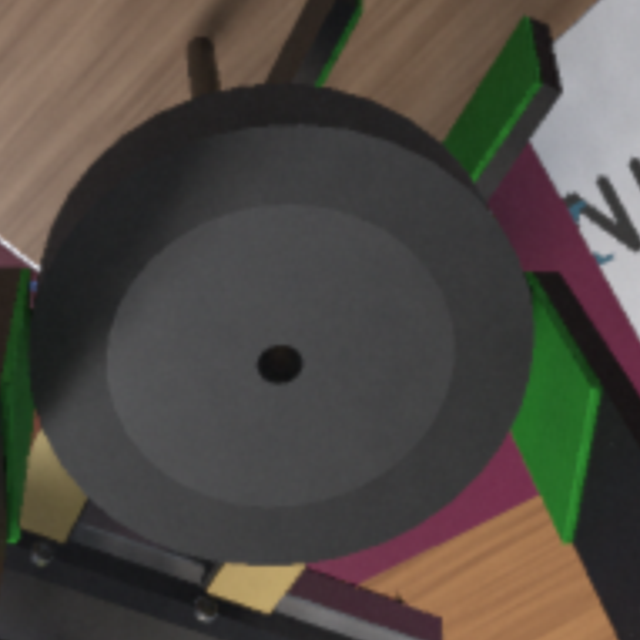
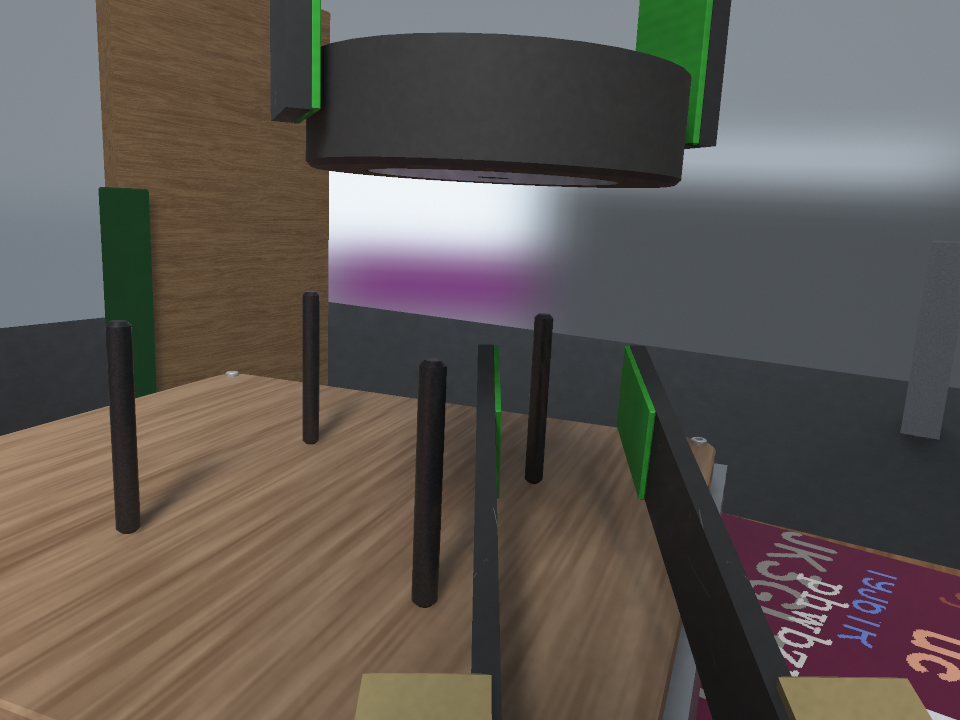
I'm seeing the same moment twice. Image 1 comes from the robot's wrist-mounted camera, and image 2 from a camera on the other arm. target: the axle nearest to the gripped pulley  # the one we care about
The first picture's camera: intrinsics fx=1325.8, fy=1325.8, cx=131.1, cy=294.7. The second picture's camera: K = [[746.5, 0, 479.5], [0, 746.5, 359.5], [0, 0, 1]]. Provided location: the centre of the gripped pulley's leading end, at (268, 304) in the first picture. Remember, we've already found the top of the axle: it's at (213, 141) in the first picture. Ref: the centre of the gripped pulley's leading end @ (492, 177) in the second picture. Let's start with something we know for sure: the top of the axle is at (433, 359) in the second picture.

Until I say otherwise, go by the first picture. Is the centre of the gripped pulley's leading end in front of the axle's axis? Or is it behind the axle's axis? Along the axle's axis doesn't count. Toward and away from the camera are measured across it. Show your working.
The first picture: leading end at (268, 304), axle at (213, 141)
The second picture: leading end at (492, 177), axle at (433, 359)
Let g be the gap along the axis, d the offset away from the first picture's camera, and s the offset to the right in the first picture
s ≈ 3.5 mm
In the first picture it looks 19.9 mm out along the axis: 0.35 g + 0.94 d - 0.03 s = 19.9
In the second picture it looks 27.7 mm out along the axis: 0.98 g - 0.18 d + 0.1 s = 27.7
Solving: g = 29.8 mm, d = 10.2 mm
Answer: behind
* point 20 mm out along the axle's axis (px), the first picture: (221, 198)
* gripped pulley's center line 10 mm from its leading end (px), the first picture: (276, 345)
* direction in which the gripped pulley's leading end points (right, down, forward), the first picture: [0.00, -0.45, 0.89]
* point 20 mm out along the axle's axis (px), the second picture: (437, 239)
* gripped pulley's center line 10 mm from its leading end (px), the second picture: (496, 108)
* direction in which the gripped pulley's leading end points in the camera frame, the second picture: [-0.05, 0.98, 0.20]
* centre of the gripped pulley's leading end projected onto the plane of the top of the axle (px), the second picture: (483, 370)
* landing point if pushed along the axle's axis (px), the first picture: (249, 206)
